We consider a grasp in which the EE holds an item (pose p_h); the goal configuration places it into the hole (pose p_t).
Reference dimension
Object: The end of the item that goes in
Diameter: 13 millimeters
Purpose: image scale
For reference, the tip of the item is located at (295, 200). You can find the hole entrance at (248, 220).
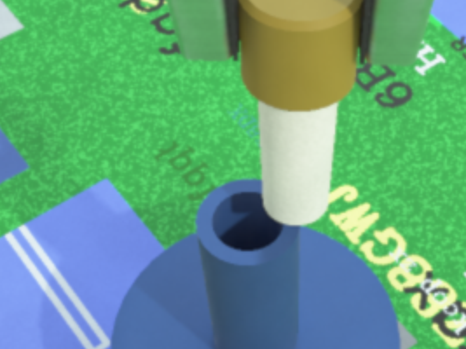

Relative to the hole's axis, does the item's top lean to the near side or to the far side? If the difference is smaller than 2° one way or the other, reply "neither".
Far side

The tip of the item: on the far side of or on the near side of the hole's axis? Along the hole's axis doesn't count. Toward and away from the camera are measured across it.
Far side

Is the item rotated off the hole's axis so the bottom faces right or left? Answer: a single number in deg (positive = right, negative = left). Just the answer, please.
-1

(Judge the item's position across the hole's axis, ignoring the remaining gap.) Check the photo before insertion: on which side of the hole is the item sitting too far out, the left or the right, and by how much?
The right, 9.1 mm

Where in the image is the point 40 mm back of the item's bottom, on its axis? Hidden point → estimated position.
(299, 24)

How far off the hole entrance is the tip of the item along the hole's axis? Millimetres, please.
4.2 mm

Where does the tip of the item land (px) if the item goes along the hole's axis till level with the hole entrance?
(295, 212)

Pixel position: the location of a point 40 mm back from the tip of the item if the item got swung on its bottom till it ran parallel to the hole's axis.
(297, 43)
